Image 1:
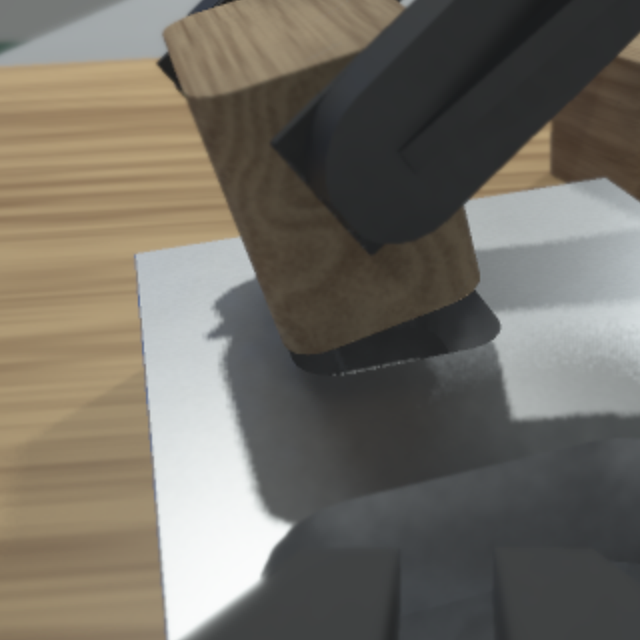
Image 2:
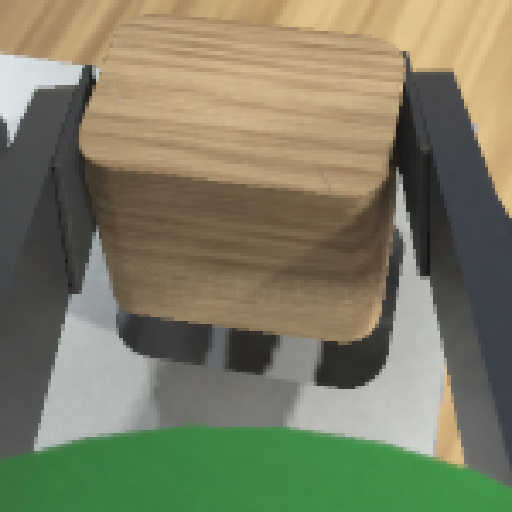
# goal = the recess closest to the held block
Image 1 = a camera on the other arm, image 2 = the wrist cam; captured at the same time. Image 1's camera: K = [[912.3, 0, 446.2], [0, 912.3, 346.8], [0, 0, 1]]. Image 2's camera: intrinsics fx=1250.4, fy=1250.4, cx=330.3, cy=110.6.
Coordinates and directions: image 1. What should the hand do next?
Swing the held block's rear end 10.6 degrees right and 3.8 degrees away from the camera, pivoting on its lower end. Shift the held block 1.9 mm right and 1.4 mm away from the camera. Then push it straight in.
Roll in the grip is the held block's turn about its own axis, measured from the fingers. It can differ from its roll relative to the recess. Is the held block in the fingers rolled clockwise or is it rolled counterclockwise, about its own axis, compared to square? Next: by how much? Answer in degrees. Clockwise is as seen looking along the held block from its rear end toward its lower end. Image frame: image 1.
11.5 degrees clockwise
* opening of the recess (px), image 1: x=372, y=293
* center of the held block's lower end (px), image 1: x=355, y=261
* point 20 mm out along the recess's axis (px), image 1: x=359, y=150
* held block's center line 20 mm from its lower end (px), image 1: x=309, y=118
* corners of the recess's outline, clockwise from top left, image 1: x=254, y=254, x=424, y=226, x=515, y=339, x=300, y=383
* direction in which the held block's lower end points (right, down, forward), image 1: [0.21, 0.79, 0.58]
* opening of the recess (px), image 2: x=262, y=281
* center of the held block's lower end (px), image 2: x=256, y=250
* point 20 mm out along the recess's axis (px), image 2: x=254, y=220
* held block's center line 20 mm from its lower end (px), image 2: x=249, y=157
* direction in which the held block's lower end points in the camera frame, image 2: [0.00, 0.66, 0.75]
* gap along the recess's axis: 5.6 mm
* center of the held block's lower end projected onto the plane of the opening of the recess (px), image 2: x=258, y=266
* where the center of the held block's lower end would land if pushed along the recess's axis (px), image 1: x=358, y=299
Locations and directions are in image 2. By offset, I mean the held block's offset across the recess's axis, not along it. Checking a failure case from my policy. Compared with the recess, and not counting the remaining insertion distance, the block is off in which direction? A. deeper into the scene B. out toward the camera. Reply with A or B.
A
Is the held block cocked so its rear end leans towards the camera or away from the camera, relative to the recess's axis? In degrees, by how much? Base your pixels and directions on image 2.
11.1 degrees away
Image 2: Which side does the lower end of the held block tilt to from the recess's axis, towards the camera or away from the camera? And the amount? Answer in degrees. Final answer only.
11.1 degrees towards
